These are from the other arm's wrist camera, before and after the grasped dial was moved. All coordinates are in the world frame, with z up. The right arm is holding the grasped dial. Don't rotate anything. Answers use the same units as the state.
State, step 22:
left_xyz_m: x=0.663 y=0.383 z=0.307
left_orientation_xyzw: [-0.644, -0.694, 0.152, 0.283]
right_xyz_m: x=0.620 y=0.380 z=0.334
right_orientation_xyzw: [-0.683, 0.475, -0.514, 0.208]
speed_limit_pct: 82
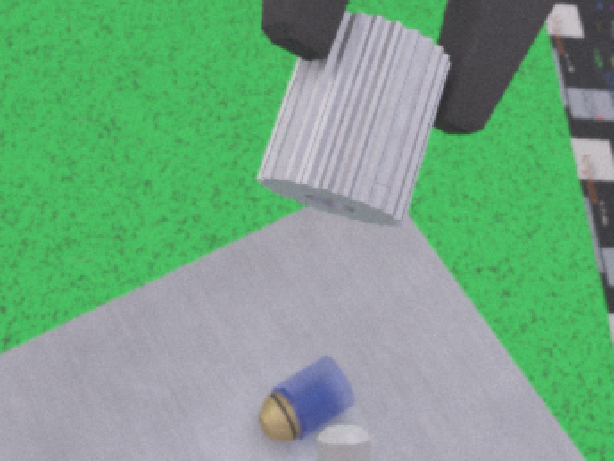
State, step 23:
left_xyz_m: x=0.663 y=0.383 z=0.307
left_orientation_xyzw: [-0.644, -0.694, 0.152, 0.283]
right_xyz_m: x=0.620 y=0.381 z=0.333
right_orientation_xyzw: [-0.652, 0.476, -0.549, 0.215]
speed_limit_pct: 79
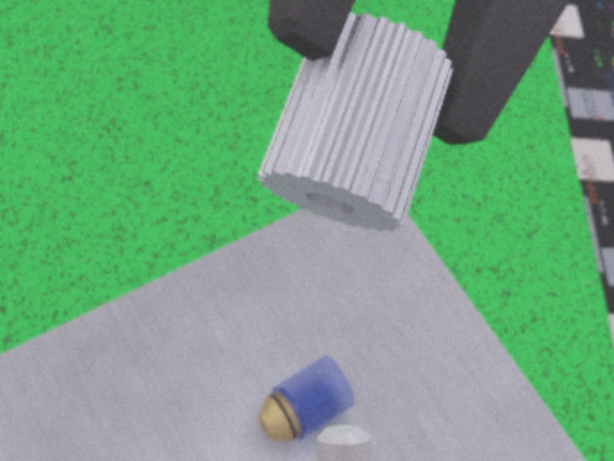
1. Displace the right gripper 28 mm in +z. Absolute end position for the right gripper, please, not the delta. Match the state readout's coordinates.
x=0.620 y=0.381 z=0.361
